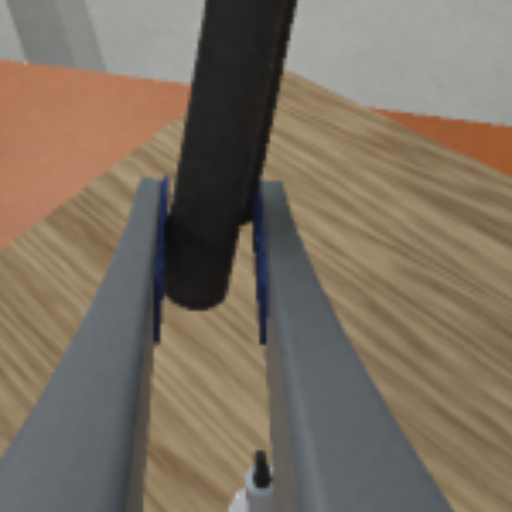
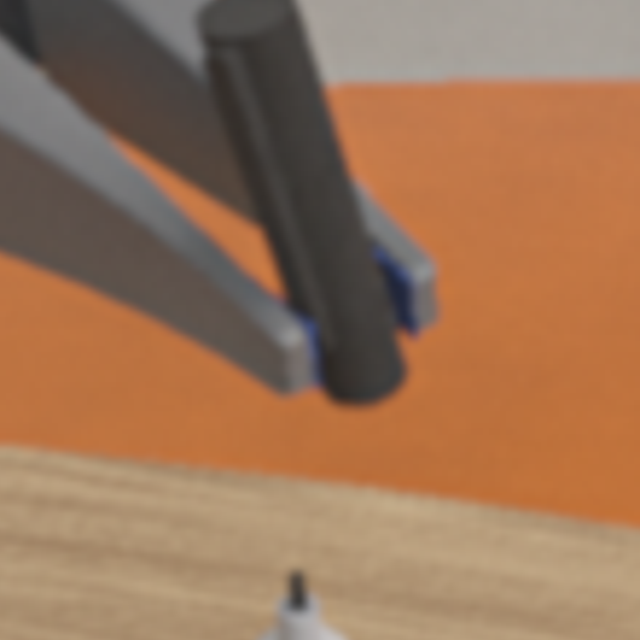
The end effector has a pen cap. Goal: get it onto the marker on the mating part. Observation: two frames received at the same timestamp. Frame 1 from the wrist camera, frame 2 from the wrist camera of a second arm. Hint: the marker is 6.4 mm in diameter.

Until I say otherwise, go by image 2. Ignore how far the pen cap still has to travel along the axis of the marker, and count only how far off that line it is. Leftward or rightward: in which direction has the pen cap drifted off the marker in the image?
Rightward
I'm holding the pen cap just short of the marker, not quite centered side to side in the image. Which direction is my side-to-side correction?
Leftward.
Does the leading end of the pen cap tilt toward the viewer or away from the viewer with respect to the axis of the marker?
Away
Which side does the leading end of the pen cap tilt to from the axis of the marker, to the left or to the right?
Right
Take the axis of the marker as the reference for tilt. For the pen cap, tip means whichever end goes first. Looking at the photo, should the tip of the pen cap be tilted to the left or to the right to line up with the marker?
To the left.
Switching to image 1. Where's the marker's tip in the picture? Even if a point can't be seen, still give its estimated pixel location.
(260,455)
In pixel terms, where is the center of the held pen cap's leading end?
(193,284)
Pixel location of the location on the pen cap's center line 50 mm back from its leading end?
(243,8)
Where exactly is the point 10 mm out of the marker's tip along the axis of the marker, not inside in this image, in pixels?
(255,408)
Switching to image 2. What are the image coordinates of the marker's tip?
(296,574)
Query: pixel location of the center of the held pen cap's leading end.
(364,380)
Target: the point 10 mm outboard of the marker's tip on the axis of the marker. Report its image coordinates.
(294,515)
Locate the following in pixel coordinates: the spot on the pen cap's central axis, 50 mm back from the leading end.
(258,48)
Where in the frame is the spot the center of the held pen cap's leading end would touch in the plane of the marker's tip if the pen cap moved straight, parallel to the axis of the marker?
(367,572)
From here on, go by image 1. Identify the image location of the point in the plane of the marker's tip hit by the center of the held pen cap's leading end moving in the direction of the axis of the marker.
(211,431)
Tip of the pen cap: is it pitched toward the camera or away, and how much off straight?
Away, 2.2°
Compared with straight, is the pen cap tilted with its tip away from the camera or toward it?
It's tilted with its tip away from the camera.
